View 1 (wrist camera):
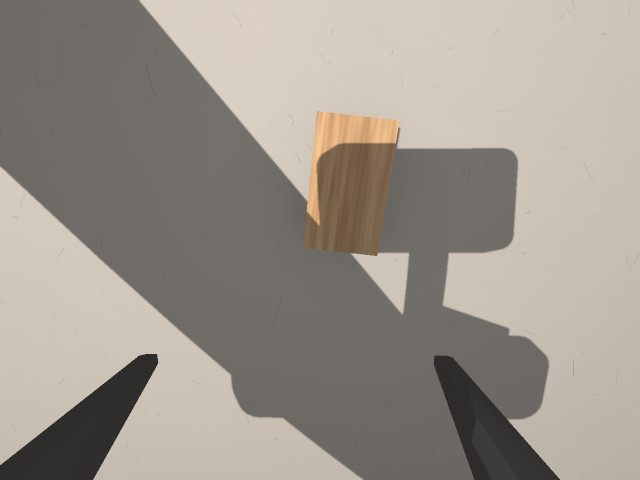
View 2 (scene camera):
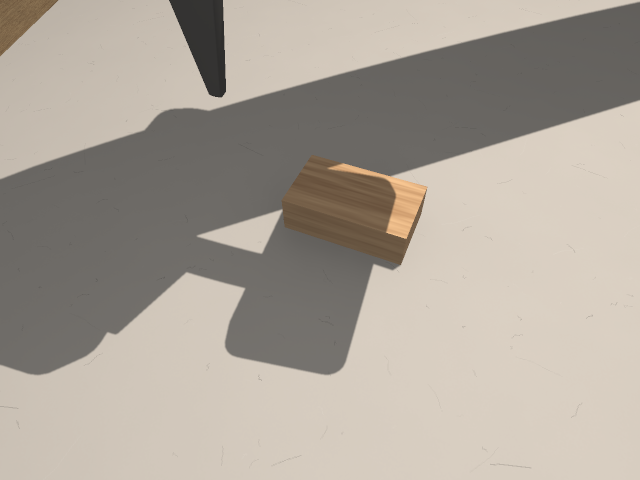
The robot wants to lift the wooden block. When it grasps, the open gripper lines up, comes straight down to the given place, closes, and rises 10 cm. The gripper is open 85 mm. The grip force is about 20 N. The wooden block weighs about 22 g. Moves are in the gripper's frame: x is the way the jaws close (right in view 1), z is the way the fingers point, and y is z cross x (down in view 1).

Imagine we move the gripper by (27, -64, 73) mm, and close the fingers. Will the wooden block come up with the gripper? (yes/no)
yes

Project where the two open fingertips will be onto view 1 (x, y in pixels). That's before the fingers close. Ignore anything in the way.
(269, 137) and (461, 136)

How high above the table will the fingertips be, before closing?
5 mm
